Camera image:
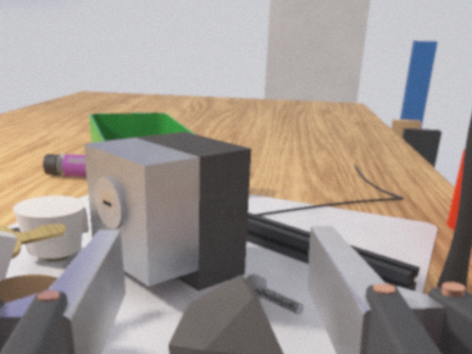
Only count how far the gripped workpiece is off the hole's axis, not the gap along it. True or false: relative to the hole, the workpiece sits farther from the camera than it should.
True

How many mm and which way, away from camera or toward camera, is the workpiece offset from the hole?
3 mm away from the camera.

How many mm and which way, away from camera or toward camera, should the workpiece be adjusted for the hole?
3 mm toward the camera.

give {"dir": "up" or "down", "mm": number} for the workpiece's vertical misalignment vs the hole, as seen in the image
{"dir": "down", "mm": 7}

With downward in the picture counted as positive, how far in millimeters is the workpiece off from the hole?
+7 mm

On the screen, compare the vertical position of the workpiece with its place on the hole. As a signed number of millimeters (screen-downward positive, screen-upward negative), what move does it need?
-7 mm
